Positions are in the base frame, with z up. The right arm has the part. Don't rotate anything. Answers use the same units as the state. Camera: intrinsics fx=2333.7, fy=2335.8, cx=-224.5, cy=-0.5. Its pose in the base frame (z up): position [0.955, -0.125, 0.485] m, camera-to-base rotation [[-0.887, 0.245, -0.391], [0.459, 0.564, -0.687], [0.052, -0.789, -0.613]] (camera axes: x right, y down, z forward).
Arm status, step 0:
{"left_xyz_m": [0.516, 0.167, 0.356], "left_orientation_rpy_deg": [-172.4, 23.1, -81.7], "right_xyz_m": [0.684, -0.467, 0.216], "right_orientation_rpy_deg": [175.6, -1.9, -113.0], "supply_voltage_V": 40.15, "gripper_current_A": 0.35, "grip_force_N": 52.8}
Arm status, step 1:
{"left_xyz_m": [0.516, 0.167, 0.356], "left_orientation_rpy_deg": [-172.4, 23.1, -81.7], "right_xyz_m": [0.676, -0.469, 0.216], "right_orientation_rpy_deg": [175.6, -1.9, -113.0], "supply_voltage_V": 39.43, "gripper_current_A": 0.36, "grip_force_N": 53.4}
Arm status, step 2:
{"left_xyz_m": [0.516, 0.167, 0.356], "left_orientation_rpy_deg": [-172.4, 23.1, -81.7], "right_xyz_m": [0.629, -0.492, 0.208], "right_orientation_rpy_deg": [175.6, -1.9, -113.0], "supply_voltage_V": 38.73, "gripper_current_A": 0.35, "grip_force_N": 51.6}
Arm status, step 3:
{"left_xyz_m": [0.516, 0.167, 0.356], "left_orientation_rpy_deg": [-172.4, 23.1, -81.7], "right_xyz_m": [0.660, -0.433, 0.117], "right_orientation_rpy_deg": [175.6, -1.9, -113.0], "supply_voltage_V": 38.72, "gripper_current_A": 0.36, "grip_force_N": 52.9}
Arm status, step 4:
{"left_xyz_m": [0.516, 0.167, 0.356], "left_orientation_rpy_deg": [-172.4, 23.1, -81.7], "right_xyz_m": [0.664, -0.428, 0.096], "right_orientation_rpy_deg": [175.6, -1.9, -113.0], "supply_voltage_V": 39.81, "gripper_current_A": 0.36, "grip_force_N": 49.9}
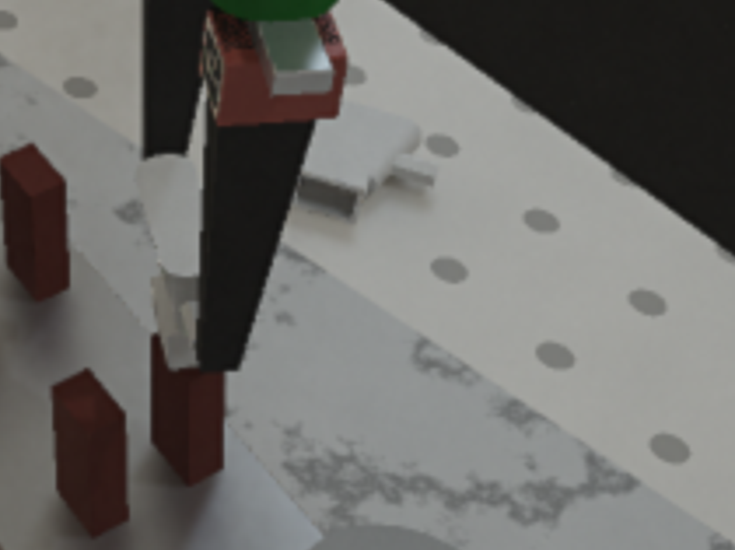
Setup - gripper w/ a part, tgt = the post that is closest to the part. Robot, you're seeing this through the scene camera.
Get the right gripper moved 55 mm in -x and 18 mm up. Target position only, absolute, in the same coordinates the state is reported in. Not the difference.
[0.609, -0.428, 0.114]
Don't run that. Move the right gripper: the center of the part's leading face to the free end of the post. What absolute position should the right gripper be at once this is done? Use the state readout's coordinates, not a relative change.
[0.663, -0.430, 0.089]
